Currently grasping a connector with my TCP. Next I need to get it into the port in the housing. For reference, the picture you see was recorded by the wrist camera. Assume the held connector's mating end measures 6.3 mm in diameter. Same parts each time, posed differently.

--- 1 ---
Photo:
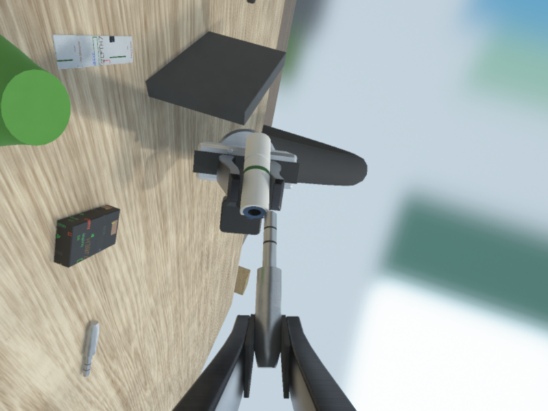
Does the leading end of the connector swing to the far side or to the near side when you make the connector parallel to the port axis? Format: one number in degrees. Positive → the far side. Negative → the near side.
0.0

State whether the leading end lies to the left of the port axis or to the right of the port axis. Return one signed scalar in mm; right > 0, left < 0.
8.1

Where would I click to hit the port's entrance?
x=254, y=212

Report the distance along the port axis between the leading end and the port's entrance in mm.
0.1 mm

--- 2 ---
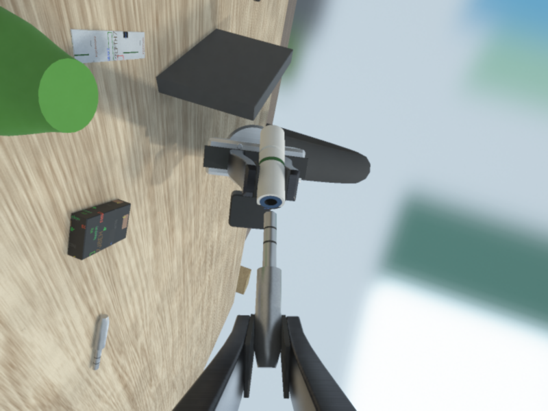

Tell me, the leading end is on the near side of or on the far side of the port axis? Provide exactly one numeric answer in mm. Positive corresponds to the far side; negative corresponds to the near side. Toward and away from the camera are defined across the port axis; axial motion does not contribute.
0.0

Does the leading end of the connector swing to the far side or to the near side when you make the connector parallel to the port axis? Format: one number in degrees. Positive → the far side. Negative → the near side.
0.0

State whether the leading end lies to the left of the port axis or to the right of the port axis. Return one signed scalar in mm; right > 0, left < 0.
0.0

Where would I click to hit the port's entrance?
x=270, y=202

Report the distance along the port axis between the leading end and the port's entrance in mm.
6.6 mm

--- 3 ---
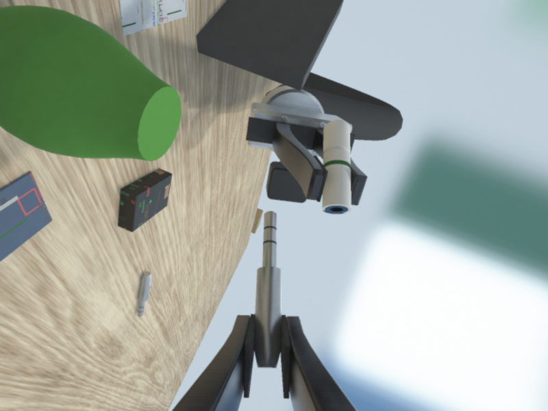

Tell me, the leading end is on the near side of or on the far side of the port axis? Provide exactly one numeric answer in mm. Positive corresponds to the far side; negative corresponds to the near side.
-4.1

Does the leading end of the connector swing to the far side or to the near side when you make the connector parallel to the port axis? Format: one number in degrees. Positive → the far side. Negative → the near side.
-11.5

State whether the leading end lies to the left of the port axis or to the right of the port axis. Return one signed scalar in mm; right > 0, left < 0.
-32.9

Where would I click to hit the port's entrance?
x=336, y=209

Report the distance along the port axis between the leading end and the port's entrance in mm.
4.9 mm

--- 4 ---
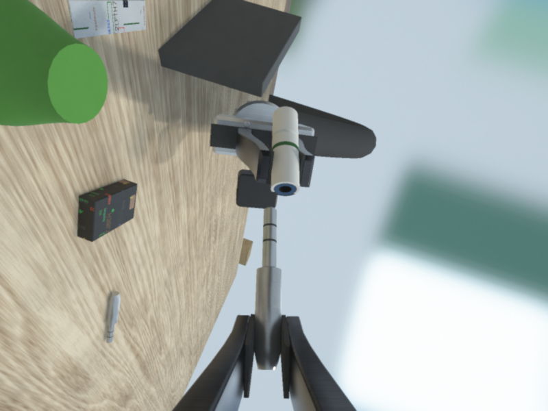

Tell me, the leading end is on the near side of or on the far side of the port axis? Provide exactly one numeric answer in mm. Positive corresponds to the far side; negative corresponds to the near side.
-0.5

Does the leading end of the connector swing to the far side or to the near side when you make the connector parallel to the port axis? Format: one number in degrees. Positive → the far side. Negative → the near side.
0.0

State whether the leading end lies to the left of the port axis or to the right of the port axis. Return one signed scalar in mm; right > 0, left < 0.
-7.3

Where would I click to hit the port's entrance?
x=285, y=189

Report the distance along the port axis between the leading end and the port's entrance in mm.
11.3 mm

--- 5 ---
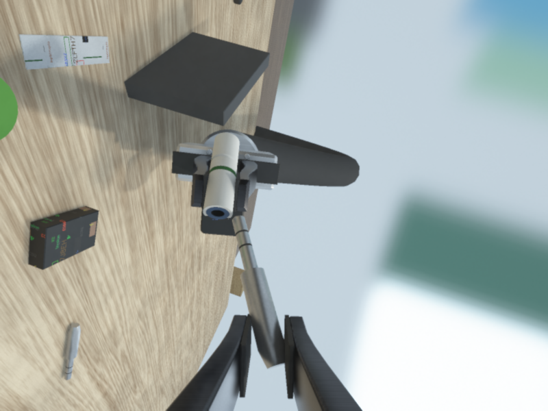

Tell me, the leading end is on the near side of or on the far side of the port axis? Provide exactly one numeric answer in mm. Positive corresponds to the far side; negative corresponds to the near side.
1.2

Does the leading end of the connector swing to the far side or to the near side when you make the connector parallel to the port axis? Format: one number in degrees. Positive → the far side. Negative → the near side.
-4.2

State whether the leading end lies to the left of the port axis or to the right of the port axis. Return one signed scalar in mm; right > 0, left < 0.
10.2

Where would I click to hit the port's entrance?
x=217, y=213

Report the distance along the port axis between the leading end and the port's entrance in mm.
0.8 mm

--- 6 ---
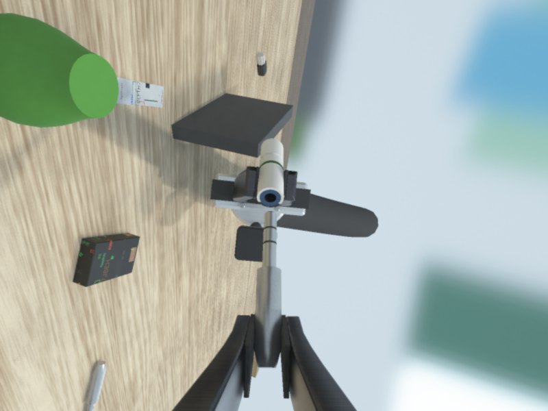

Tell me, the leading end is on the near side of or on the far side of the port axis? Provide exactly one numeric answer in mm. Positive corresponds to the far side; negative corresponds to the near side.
-1.4

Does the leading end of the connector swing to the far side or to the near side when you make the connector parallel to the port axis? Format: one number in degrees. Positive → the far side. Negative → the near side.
14.2

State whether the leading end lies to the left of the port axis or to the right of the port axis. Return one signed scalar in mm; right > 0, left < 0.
0.4

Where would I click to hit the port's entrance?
x=270, y=197

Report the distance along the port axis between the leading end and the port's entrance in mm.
13.0 mm

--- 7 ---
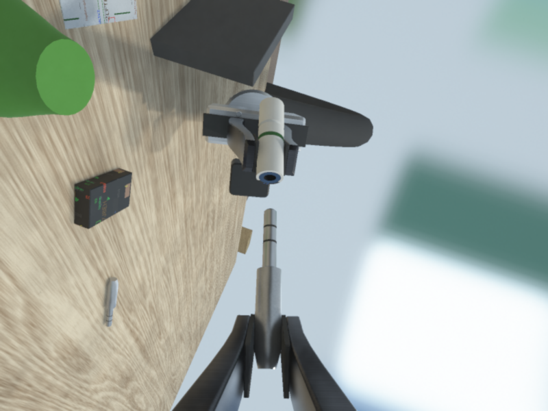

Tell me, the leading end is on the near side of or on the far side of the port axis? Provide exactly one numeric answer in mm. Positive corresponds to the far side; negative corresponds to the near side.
-1.9

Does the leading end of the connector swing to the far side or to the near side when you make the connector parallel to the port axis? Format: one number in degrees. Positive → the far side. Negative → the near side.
-4.4

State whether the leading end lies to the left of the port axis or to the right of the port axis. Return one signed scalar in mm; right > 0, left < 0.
0.7

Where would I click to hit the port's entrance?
x=269, y=177

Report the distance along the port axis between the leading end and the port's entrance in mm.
19.6 mm

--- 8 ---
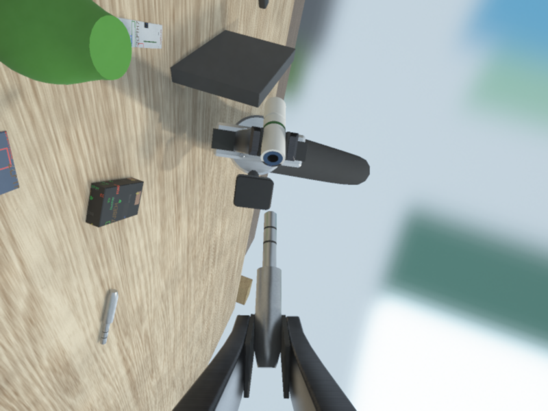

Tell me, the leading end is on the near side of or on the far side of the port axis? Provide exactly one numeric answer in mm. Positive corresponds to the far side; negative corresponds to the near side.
-2.6

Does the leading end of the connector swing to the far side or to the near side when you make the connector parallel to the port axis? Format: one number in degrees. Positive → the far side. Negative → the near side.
2.6

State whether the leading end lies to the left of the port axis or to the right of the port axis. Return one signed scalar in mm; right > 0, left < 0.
0.0

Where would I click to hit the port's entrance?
x=272, y=158

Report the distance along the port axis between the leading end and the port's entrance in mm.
40.1 mm
